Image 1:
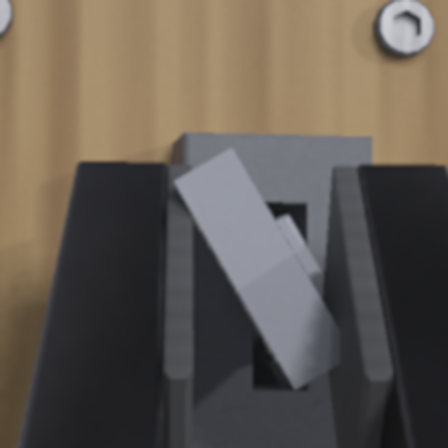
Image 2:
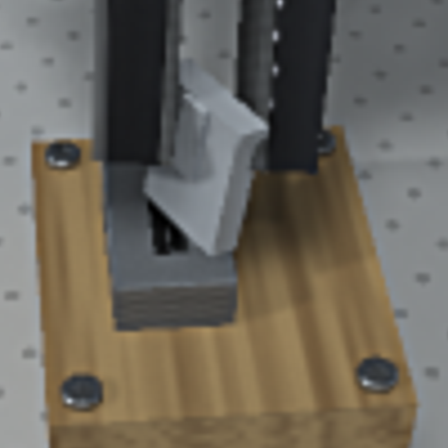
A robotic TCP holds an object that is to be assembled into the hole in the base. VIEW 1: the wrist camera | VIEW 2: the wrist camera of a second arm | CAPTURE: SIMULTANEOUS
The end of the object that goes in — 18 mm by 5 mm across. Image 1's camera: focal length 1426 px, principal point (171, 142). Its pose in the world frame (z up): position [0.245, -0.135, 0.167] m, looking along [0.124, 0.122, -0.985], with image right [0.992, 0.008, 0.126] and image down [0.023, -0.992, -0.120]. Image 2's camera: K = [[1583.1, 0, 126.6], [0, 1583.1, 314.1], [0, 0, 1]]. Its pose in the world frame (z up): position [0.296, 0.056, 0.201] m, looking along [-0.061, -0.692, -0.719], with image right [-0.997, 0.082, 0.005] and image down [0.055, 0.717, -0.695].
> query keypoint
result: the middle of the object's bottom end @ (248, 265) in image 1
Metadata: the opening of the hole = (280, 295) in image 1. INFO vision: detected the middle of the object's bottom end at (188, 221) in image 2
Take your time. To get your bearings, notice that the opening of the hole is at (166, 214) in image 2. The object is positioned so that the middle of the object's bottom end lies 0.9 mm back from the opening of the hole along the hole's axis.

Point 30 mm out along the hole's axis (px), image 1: (356, 290)

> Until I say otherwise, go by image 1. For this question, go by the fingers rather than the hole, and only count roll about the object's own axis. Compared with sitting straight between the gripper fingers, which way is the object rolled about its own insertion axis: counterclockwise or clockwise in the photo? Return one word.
counterclockwise

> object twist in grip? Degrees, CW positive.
-31°
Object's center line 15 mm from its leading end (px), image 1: (257, 266)

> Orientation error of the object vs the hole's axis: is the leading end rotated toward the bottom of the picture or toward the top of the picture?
Up

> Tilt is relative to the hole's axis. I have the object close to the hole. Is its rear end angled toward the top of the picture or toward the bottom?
Bottom

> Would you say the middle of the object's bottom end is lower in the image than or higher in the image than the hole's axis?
Higher

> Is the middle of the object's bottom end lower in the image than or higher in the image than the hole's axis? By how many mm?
3.0 mm higher

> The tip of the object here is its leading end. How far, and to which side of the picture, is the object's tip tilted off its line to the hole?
8° to the right

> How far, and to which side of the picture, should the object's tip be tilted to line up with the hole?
8° to the left
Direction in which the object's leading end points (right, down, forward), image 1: [0.01, 0.08, 1.00]
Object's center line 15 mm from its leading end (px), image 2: (204, 146)
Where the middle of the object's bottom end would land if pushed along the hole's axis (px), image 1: (247, 265)
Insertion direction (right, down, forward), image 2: [-0.01, 0.69, 0.72]

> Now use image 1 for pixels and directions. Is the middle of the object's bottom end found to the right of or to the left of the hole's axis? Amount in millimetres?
3.3 mm left
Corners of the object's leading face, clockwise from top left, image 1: (181, 199), (224, 173), (317, 331), (273, 357)
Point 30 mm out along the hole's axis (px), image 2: (171, 65)
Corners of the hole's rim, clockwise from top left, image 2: (144, 177), (177, 176), (189, 253), (154, 255)

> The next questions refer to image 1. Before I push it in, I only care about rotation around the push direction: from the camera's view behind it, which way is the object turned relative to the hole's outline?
Counterclockwise

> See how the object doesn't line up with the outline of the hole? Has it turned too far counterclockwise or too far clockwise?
counterclockwise
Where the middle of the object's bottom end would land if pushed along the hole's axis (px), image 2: (188, 225)

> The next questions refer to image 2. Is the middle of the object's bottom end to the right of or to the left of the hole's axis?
Right

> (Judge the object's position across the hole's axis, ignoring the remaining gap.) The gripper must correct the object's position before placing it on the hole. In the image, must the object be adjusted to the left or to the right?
To the left

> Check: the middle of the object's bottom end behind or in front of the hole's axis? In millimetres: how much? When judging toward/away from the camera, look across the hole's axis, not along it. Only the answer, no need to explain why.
2.5 mm in front
